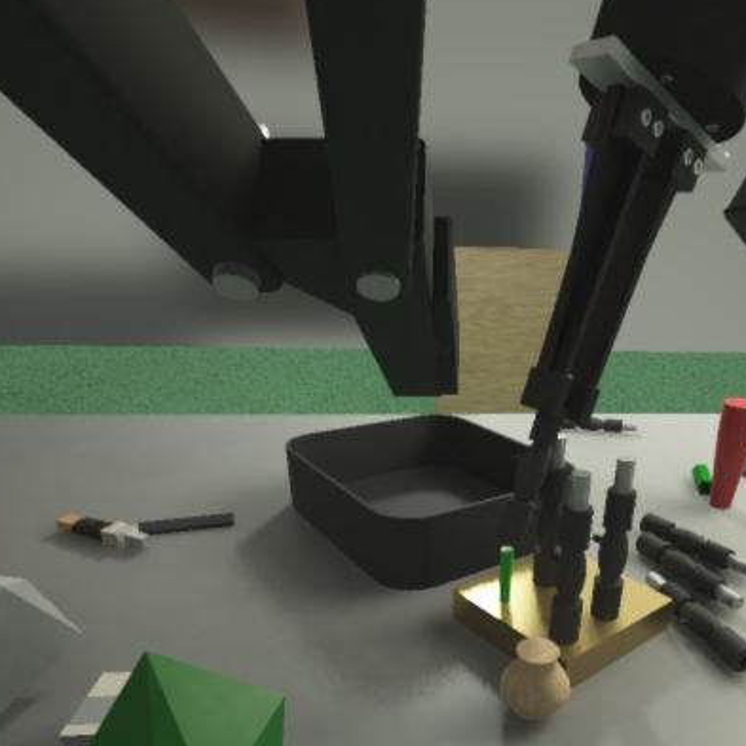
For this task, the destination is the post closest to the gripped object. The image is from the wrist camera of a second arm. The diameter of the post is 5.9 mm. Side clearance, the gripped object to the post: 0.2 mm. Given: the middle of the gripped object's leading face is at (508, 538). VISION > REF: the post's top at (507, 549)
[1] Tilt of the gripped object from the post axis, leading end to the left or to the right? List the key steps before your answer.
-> Leading end at (508, 538)
50 mm back along its center line: (543, 436)
If it were straight, that would be at (514, 435)
The difference has a component of 29.3 px to the right
At about 2.26 px/mm, that's 29.3 / 2.26 = 13.0 mm
Its rear end leans asin(13.0 / 50) = 15° that way, so its leading end points to the left
Answer: Left
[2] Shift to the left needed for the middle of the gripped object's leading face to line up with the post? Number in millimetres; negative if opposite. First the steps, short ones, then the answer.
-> Leading end at (508, 538), post at (507, 549)
Gap along the axis ≈ 5.3 mm
Pushed straight on, it lands at (508, 548)
Its miss has a component of 0.9 px to the right
Scale that way ≈ 2.11 px/mm
Offset = 0.9 / 2.11 = 0.4 mm
Answer: 0.4
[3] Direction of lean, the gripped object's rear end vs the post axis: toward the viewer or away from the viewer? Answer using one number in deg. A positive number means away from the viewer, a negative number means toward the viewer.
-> 13
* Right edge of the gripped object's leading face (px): (522, 543)
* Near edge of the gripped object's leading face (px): (509, 542)
